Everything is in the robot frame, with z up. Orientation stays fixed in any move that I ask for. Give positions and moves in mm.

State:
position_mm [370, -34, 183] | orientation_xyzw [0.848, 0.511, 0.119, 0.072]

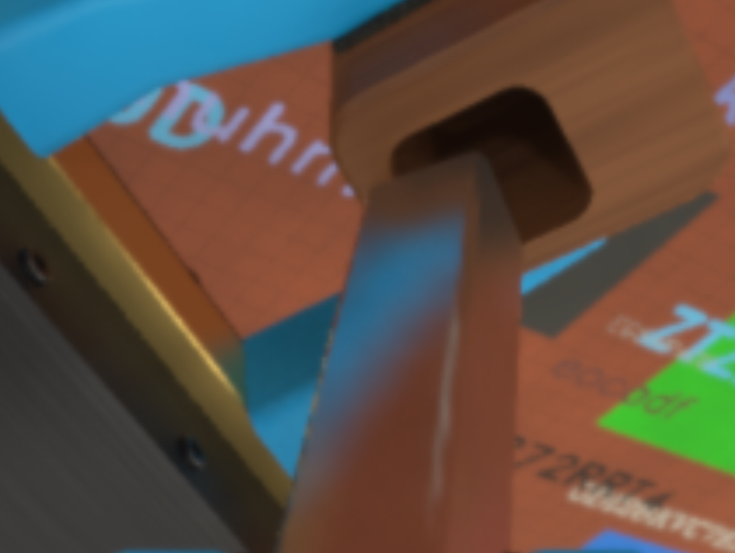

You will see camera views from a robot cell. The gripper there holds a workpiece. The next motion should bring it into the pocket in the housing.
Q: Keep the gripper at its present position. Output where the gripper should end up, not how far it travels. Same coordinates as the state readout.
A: [370, -34, 183]
